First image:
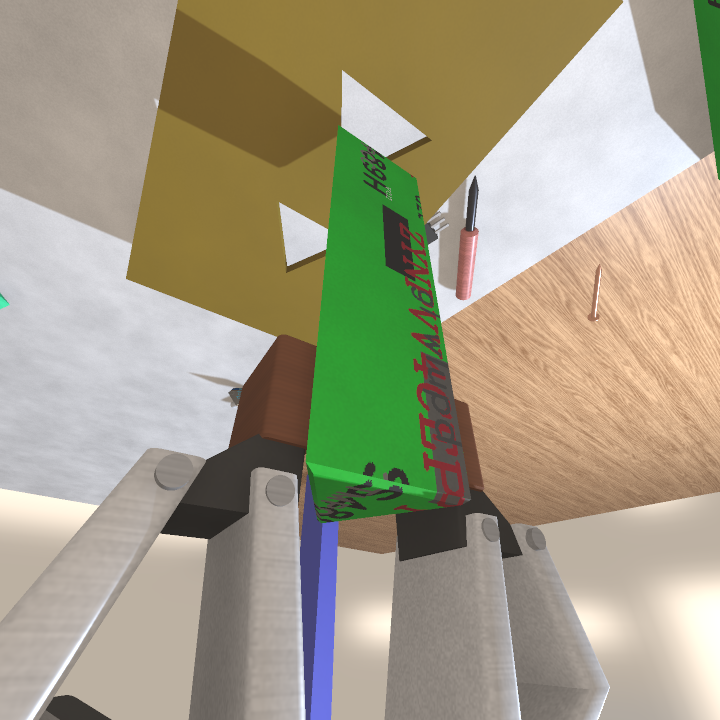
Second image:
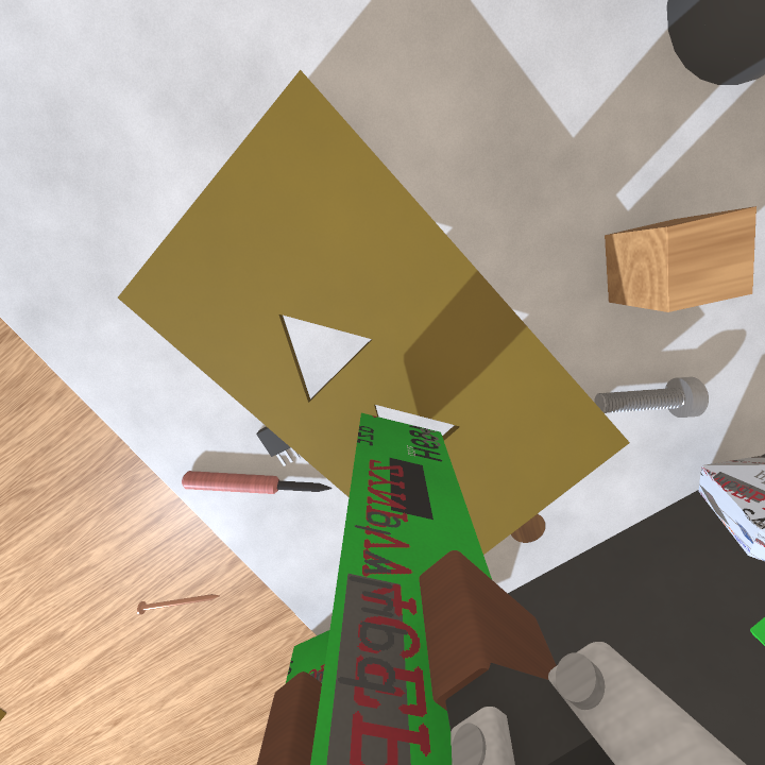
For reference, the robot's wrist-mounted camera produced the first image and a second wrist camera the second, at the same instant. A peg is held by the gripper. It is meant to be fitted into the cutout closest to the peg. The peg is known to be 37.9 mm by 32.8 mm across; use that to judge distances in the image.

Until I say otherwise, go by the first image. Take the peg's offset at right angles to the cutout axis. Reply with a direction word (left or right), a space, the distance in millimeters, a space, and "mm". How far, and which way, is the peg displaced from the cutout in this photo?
left 3.2 mm
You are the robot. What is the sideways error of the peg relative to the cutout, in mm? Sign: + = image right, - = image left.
-3.2 mm
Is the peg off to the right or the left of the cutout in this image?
The left
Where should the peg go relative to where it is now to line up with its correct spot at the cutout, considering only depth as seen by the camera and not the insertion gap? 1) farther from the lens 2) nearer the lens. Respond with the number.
2
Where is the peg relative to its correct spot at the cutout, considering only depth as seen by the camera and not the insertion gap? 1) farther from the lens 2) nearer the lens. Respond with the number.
1
